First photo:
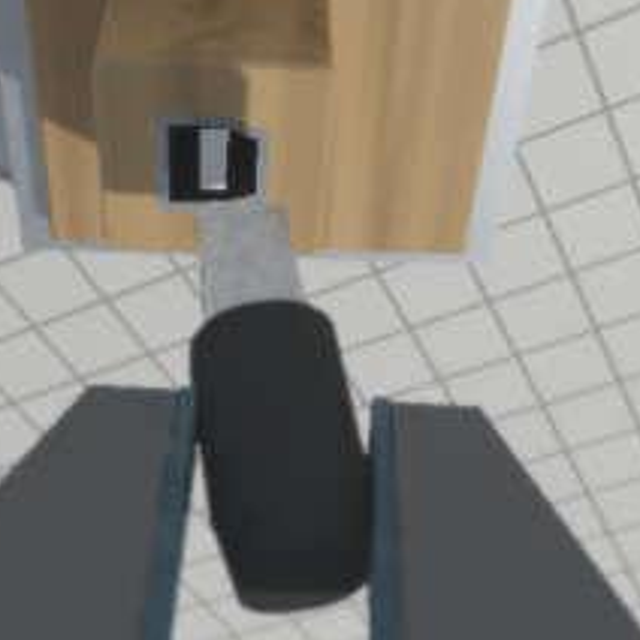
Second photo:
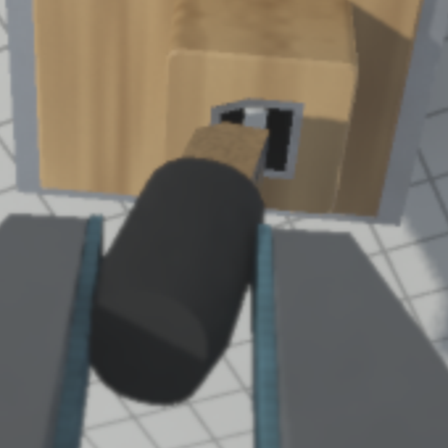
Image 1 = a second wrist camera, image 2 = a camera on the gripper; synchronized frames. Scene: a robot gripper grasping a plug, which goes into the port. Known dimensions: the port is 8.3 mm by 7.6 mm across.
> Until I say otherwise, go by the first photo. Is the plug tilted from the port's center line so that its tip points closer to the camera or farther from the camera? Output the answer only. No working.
closer
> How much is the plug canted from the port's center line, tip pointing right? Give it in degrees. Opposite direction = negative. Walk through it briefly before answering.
Tip at [239, 229]
30 mm back along its center line: [300, 563]
If it were straight, that would be at [224, 525]
The difference has a component of 81.5 px right
At about 15.25 px/mm, that's 81.5 / 15.25 = 5.3 mm
Its tail end leans asin(5.3 / 30) = 10° that way, so its tip points left
Answer: -10
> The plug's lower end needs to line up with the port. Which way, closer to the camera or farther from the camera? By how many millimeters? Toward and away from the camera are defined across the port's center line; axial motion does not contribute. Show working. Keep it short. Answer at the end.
The first photo: tip at [239, 229], port at [212, 165]
The second photo: tip at [229, 157], port at [254, 138]
Let g be the gap along the axis, d the offset away from the first photo's camera, and s the offset to the right in the first photo
s ≈ 2.6 mm
In the first photo it looks 5.1 mm out along the axis: 0.59 g + 0.81 d - 0.02 s = 5.1
In the second photo it looks 2.1 mm out along the axis: 0.61 g - 0.79 d - 0.08 s = 2.1
Solving: g = 6.2 mm, d = 1.9 mm
Answer: 1.9 mm closer
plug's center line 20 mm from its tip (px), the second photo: [182, 266]
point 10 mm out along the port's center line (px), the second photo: [251, 199]
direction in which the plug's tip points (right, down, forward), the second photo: [0.23, -0.41, 0.88]
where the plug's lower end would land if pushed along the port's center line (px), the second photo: [232, 121]
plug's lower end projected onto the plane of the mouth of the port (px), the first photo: [241, 184]
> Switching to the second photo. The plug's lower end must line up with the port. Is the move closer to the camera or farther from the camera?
farther
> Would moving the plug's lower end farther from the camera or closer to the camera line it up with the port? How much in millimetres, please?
2.1 mm farther
